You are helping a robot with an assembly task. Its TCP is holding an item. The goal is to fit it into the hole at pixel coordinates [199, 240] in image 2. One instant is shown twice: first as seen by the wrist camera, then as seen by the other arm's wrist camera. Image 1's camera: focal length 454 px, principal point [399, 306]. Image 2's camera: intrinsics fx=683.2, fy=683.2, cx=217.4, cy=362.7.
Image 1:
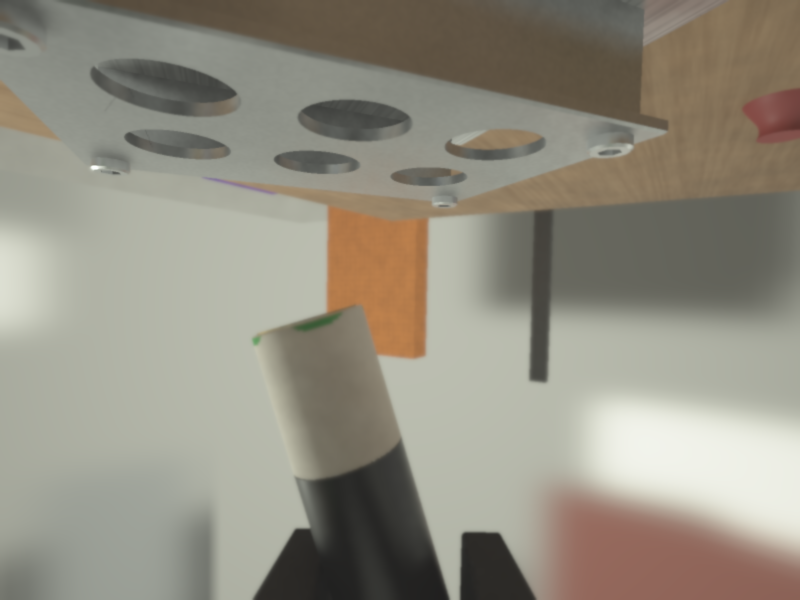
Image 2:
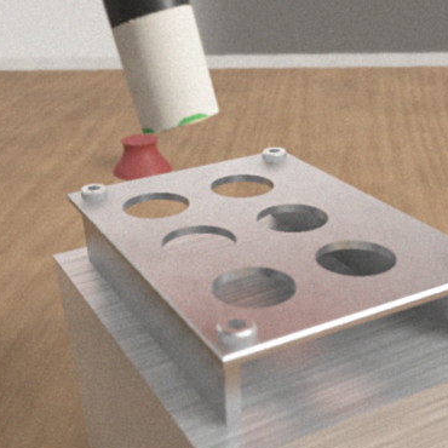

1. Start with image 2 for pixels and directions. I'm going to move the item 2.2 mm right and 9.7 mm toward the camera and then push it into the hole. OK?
No. That move goes the wrong way. Tilt the item's tail end 13 degrees right and 12 degrees toward the camera, pivoting on its tip. Move the item 2.2 mm right and 9.7 mm away from the camera. Then slide it straight in.
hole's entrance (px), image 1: [355, 123]
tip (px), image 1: [307, 318]
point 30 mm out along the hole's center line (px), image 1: [352, 331]
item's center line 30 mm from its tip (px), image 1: [374, 540]
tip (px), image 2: [181, 124]
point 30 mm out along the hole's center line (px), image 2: [191, 96]
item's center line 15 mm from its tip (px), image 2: [156, 36]
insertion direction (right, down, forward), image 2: [0.03, 0.82, 0.57]
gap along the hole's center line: 27.6 mm
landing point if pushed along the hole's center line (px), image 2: [189, 261]
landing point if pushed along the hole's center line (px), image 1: [309, 97]
